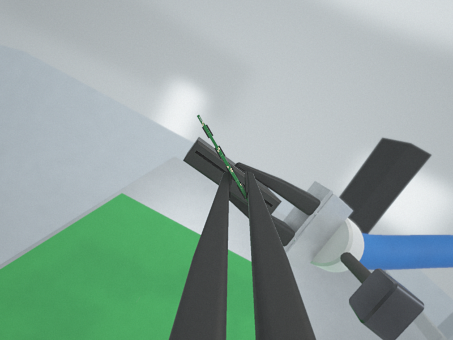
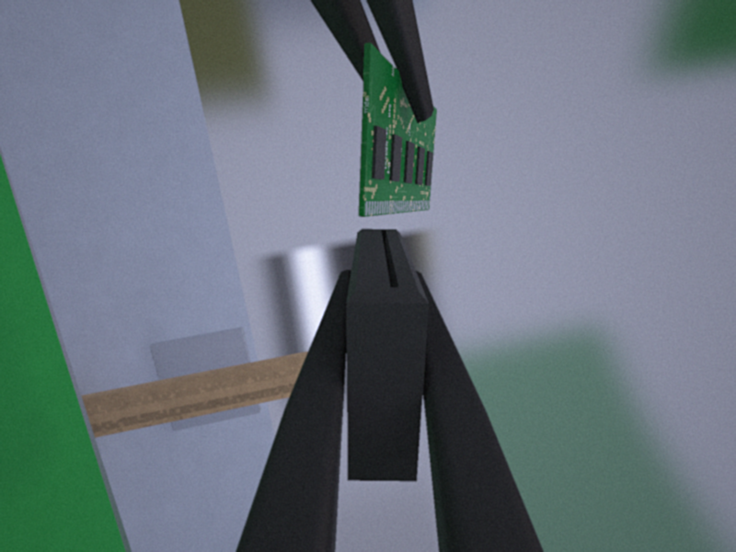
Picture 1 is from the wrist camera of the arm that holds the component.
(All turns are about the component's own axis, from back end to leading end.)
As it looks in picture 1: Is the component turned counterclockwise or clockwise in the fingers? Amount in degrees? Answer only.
Counterclockwise, 32°
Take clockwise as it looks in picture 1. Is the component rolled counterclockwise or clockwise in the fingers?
Counterclockwise
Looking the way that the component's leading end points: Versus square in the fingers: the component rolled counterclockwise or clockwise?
Counterclockwise
